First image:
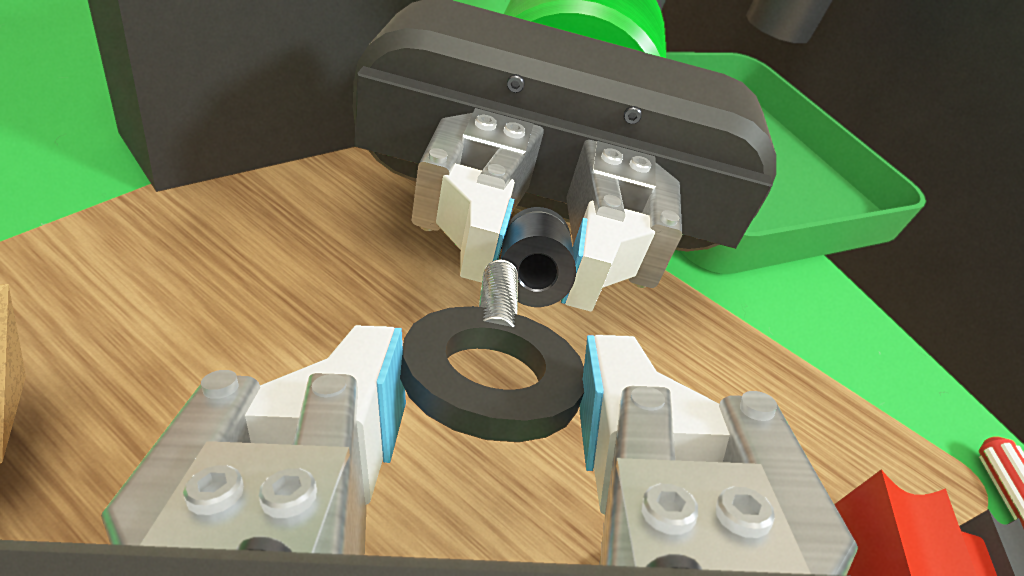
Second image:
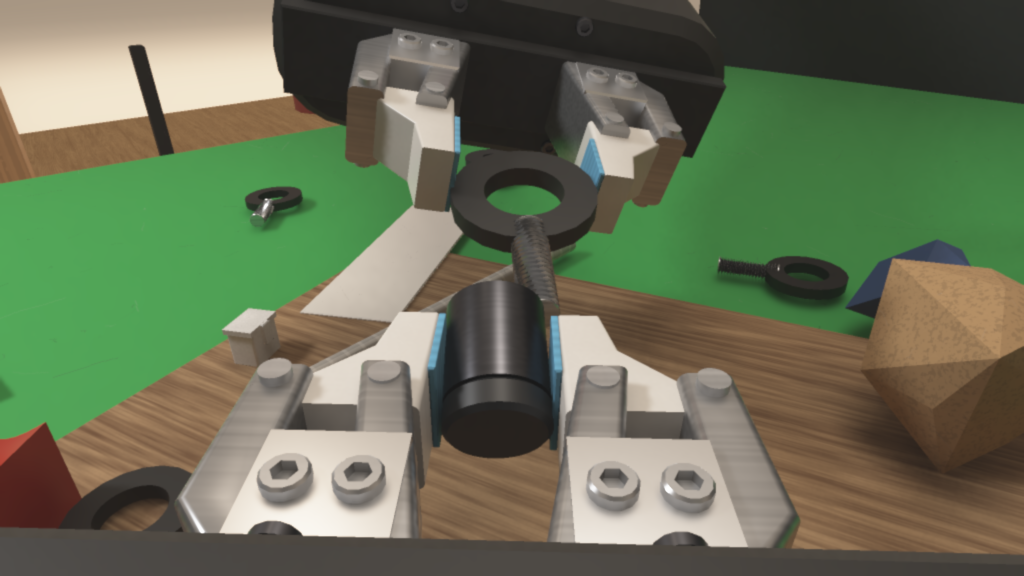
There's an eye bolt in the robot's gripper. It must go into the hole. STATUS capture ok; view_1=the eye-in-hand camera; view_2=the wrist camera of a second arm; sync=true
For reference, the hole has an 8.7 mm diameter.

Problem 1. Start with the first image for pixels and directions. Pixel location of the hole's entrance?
(537, 272)
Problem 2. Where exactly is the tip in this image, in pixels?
(500, 274)
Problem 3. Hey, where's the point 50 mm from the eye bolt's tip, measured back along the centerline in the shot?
(489, 422)
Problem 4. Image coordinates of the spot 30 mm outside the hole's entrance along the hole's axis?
(538, 333)
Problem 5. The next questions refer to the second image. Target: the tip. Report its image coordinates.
(539, 315)
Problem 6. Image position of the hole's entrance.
(495, 312)
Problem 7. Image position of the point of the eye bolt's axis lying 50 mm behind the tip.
(518, 163)
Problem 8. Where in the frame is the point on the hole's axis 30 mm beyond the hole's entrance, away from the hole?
(493, 200)
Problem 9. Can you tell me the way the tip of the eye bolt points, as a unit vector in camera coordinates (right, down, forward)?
[0.06, 0.70, -0.72]
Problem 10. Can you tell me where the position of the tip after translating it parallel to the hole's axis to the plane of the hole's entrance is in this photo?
(539, 319)
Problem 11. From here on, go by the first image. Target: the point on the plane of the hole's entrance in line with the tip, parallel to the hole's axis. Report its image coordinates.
(500, 273)
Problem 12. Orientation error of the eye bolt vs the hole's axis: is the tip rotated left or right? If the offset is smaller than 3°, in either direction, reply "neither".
neither
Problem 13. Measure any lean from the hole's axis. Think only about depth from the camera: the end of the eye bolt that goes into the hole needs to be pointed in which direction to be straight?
Away from the camera
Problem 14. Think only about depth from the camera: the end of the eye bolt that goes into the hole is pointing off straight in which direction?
Toward the camera
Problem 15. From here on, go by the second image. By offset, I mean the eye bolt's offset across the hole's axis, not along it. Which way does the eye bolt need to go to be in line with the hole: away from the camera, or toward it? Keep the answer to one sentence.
It needs to go toward the camera.
